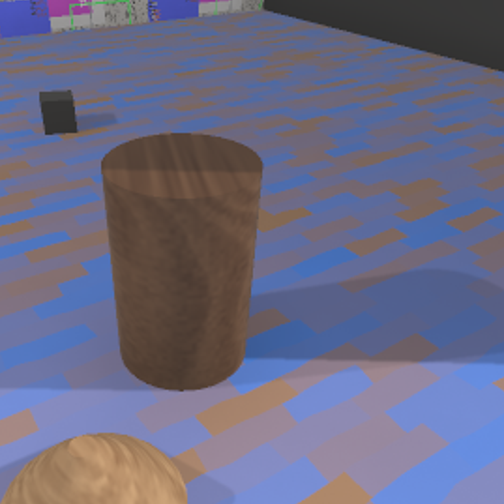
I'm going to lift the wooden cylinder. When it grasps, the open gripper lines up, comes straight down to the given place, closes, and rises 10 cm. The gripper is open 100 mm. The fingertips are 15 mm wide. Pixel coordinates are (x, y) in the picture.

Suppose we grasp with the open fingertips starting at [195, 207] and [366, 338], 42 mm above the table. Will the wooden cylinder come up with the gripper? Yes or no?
No
